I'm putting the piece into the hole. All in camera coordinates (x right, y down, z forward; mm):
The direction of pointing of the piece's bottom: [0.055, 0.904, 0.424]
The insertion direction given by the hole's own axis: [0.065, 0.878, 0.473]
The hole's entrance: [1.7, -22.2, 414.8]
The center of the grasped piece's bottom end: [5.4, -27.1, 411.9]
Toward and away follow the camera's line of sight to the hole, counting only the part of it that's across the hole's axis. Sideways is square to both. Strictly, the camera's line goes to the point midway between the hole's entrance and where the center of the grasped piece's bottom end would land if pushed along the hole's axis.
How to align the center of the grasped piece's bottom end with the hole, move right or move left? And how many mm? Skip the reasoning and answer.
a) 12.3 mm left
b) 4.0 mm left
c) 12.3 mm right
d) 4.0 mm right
b
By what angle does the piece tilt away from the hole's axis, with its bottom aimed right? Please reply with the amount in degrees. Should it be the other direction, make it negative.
-1
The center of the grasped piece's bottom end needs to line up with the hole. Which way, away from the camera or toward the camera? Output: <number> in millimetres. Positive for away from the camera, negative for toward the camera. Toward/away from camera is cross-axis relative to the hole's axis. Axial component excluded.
0.2
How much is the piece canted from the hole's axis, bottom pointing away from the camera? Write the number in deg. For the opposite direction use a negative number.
-3
